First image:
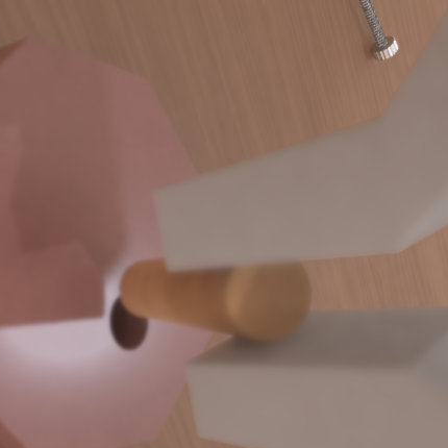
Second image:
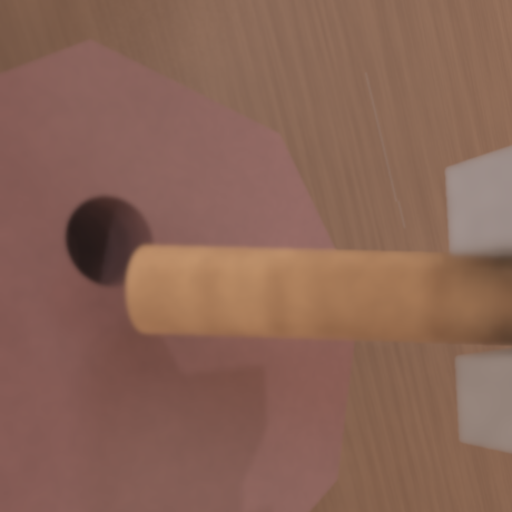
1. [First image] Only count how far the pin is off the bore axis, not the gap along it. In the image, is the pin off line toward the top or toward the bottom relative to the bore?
Toward the top
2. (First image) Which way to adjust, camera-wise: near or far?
Far.
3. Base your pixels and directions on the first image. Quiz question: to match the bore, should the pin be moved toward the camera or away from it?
Away from it
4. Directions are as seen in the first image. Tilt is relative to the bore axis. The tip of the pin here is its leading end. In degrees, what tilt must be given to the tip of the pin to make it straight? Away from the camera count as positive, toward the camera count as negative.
-35°
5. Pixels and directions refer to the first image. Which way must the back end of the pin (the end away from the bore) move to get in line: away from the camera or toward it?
Away from the camera
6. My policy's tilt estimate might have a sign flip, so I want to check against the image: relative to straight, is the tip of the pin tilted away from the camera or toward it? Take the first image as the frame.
The tip is tilted away from the camera.
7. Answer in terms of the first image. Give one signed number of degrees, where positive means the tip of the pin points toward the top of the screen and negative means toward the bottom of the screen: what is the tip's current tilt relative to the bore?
3
